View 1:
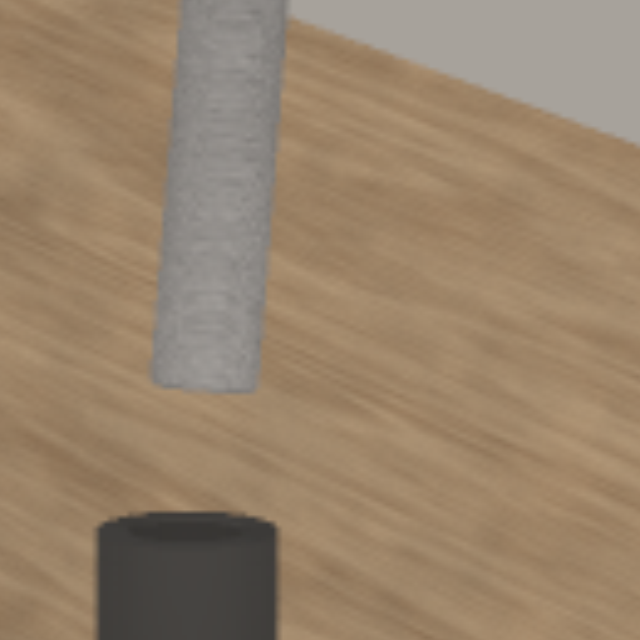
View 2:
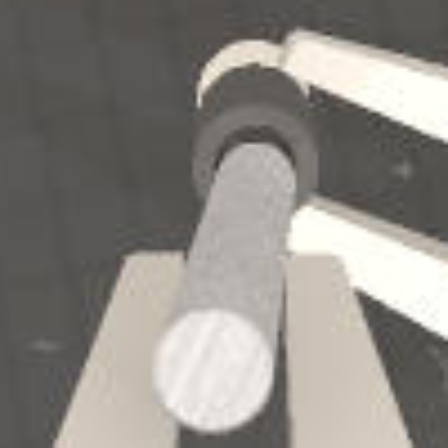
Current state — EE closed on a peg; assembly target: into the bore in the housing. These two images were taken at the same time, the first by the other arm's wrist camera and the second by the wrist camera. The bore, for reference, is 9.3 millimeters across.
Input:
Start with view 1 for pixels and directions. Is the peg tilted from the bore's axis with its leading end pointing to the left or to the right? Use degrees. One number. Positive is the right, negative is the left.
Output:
-5
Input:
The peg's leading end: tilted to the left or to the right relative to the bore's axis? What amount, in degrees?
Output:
5° left
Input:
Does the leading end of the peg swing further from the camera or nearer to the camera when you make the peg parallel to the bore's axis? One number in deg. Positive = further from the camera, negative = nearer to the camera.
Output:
5
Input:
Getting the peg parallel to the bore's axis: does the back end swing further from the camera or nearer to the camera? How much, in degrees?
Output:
5° nearer
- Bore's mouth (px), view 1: [187, 529]
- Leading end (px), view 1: [203, 389]
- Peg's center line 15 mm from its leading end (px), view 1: [218, 205]
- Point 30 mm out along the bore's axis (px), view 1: [187, 159]
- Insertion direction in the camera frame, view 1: [0.00, 1.00, 0.04]
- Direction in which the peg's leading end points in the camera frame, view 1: [-0.08, 1.00, -0.05]
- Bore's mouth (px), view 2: [255, 166]
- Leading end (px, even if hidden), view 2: [255, 182]
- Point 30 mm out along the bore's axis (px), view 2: [258, 249]
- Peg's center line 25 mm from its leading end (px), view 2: [245, 226]
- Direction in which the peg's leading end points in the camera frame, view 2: [0.04, 0.06, 1.00]
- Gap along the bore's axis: 11.3 mm
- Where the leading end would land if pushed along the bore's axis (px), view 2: [255, 154]
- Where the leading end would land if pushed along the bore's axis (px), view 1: [203, 527]
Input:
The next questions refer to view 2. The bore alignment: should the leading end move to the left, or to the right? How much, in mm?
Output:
0.0 mm
